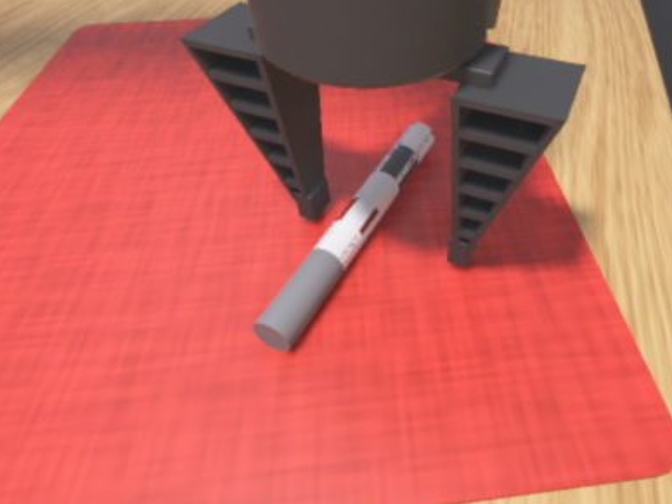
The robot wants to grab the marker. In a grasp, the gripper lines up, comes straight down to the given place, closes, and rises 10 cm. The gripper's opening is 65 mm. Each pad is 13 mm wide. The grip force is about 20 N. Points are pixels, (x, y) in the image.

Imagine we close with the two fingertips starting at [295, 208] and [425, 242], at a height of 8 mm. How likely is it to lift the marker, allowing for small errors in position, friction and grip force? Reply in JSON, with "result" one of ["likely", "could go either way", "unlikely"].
{"result": "likely"}
